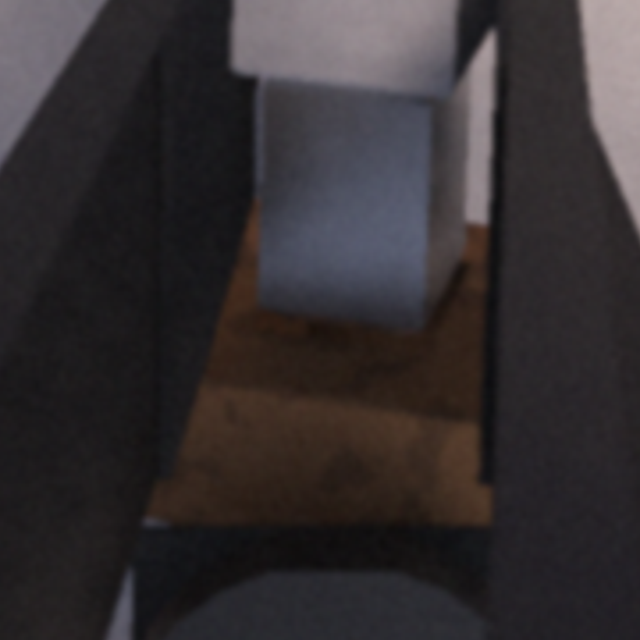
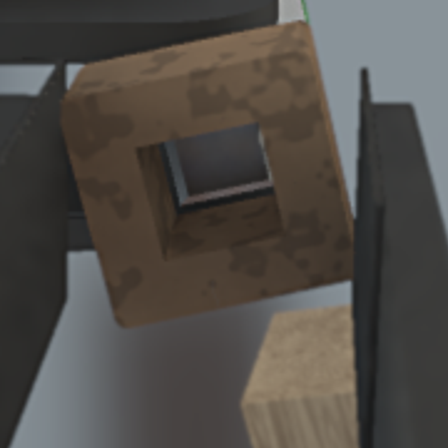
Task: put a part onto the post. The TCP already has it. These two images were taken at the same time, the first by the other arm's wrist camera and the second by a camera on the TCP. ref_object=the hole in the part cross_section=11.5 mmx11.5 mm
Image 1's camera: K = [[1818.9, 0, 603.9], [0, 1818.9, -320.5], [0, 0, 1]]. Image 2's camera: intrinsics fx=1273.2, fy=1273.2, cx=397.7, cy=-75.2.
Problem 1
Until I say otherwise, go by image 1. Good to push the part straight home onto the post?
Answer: Yes. It's lined up and straight, so slide it straight on.

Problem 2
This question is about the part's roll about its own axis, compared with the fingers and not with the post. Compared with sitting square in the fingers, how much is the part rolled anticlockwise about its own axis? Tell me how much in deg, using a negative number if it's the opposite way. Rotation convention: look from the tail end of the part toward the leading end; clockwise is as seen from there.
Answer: 14
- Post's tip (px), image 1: [364, 292]
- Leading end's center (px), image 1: [364, 294]
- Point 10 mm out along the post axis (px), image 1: [360, 431]
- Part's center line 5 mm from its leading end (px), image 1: [362, 364]
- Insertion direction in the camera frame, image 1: [0.05, -0.98, -0.19]
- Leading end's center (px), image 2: [219, 150]
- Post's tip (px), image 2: [219, 150]
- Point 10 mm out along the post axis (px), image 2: [211, 192]
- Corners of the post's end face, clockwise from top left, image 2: [169, 120], [251, 103], [269, 179], [188, 196]
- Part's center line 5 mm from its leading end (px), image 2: [215, 171]
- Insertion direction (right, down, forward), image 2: [-0.06, -0.21, 0.98]
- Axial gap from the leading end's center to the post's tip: 0.2 mm
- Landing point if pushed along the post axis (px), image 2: [219, 150]
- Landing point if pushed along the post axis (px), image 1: [365, 292]
